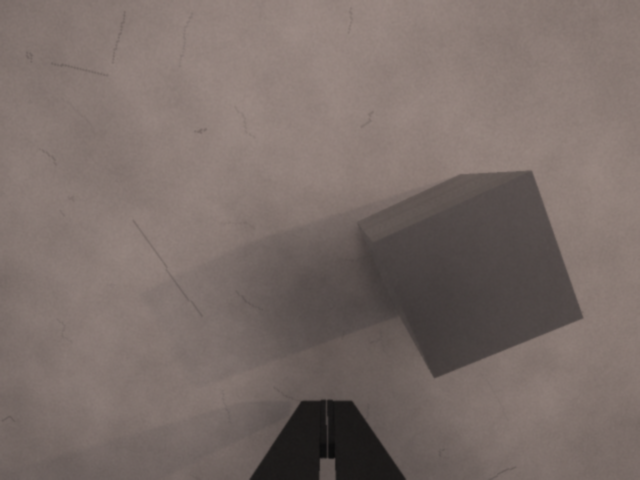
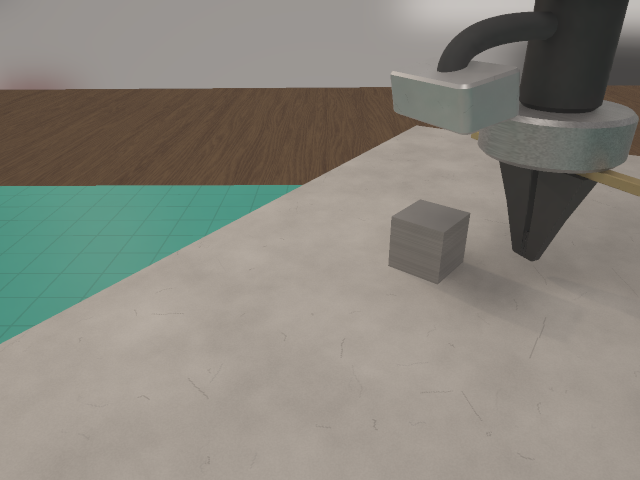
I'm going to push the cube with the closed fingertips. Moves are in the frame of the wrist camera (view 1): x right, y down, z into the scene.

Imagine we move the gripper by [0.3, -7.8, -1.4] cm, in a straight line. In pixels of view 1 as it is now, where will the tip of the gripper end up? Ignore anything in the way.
[336, 175]

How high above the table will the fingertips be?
1.1 cm

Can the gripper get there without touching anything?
No

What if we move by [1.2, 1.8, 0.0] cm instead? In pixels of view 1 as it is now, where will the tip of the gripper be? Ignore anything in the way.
[360, 458]
